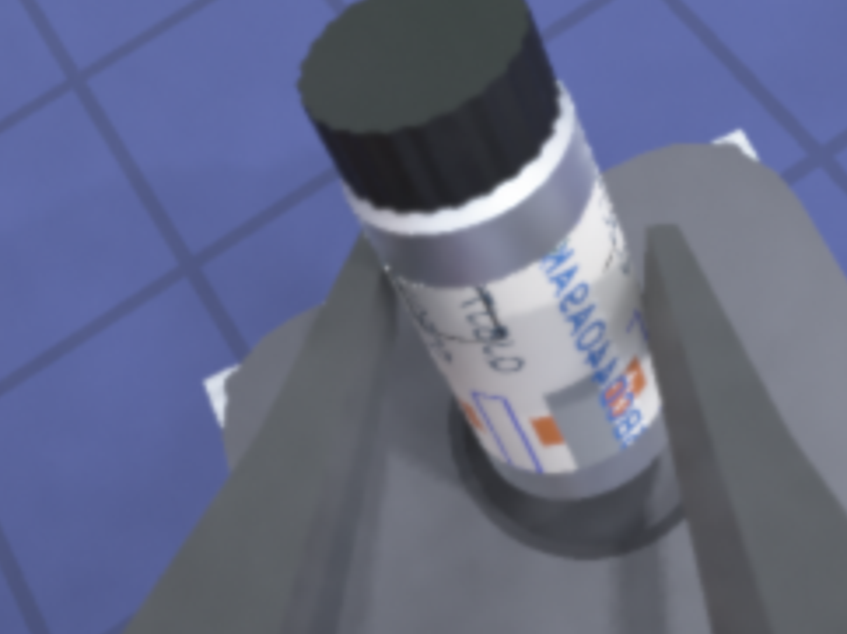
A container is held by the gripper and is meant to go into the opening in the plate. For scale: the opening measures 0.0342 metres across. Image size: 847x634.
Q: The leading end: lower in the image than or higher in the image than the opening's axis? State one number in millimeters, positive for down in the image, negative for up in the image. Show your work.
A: Leading end at [582, 420], opening at [583, 419]
Gap along the axis ≈ 5.6 mm
Pushed straight in, it lands at [584, 429]
Its miss has a component of 9.3 px down in the image
Scale that way ≈ 7.11 px/mm
Offset = 9.3 / 7.11 = 1.3 mm
Answer: 1.3
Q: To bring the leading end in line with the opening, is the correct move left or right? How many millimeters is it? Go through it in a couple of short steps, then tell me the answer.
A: Leading end at [582, 420], opening at [583, 419]
Gap along the axis ≈ 5.6 mm
Pushed straight in, it lands at [584, 429]
Its miss has a component of 0.1 px right
Scale that way ≈ 7.19 px/mm
Offset = 0.1 / 7.19 = 0.0 mm
Answer: 0.0 mm
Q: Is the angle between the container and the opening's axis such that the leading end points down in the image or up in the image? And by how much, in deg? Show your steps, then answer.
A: Leading end at [582, 420]
50 mm back along its center line: [465, 163]
If it were straight, that would be at [565, 316]
The difference has a component of 173.0 px up in the image
At about 8.81 px/mm, that's 173.0 / 8.81 = 19.6 mm
Its rear end leans asin(19.6 / 50) = 23° that way, so its leading end points down in the image
Answer: Down, 23 degrees
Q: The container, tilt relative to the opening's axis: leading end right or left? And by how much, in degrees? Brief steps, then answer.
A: Leading end at [582, 420]
50 mm back along its center line: [465, 163]
If it were straight, that would be at [565, 316]
The difference has a component of 101.2 px left
At about 9.34 px/mm, that's 101.2 / 9.34 = 10.8 mm
Its rear end leans asin(10.8 / 50) = 12° that way, so its leading end points right
Answer: Right, 12 degrees
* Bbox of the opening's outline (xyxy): [462, 302, 707, 544]
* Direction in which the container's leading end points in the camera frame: [0.33, 0.68, 0.66]
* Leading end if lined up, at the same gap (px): [582, 411]
